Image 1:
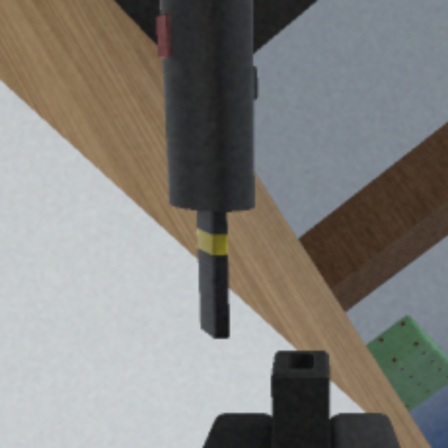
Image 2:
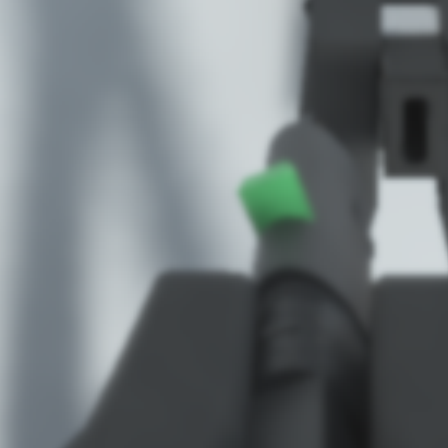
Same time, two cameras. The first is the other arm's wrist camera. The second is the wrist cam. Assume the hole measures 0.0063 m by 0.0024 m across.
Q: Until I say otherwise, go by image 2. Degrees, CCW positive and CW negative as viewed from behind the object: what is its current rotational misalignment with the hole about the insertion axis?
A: 21°
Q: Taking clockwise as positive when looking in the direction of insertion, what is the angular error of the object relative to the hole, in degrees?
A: -21°
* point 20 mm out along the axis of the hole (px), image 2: x=424, y=217
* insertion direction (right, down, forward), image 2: [0.01, -0.41, 0.91]
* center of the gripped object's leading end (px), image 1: x=214, y=333
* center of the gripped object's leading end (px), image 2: x=319, y=141
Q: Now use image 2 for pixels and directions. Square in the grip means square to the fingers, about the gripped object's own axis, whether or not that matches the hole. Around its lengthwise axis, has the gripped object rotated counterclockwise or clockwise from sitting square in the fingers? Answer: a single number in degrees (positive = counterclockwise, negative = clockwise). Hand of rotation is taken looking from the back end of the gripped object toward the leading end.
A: 21
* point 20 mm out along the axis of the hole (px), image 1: x=300, y=148
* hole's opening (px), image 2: x=415, y=130
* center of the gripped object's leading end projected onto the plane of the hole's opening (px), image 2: x=319, y=130
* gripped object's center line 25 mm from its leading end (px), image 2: x=315, y=258
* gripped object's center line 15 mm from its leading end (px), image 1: x=210, y=173
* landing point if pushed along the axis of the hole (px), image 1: x=215, y=361
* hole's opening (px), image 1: x=301, y=361
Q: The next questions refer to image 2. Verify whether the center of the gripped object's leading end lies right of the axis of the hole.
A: no
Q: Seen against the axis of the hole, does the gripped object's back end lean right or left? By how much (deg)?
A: 0°
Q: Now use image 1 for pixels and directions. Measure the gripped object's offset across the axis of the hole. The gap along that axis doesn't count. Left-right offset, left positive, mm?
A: 8 mm
